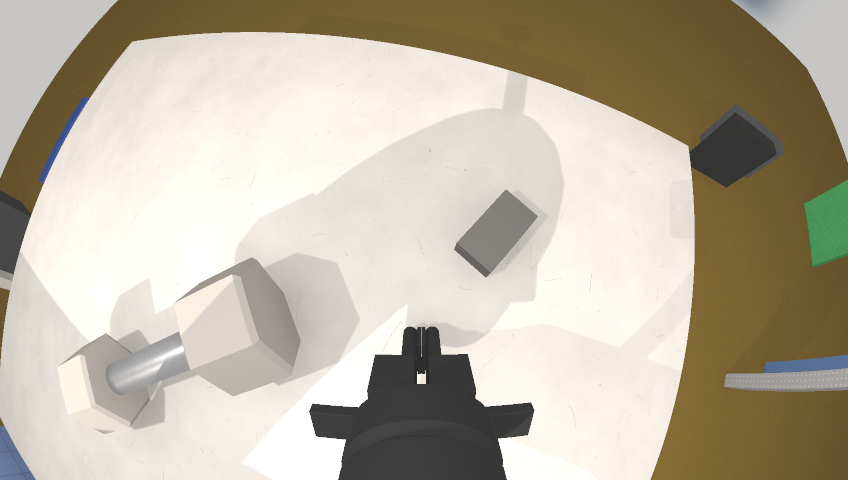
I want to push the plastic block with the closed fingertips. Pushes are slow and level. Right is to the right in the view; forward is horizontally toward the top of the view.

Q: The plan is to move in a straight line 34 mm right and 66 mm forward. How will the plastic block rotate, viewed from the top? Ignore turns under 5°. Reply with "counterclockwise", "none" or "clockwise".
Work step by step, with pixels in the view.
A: The push goes from [421, 340] to [475, 231].
In the view, it goes mostly up.
The center of mass is at [496, 233].
The push's line passes left of the center of mass.
Pushing up, left of the center of mass, turns it clockwise.
Answer: clockwise
